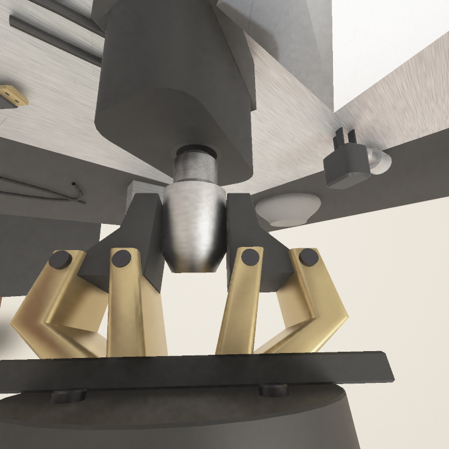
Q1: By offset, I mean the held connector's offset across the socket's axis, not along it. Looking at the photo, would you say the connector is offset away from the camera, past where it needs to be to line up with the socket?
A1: No
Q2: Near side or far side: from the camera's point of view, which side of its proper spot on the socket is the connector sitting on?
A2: Near side
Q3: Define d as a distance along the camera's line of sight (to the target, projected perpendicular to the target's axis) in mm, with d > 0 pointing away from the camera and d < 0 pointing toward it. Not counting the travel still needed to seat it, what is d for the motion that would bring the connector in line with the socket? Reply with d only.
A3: 6
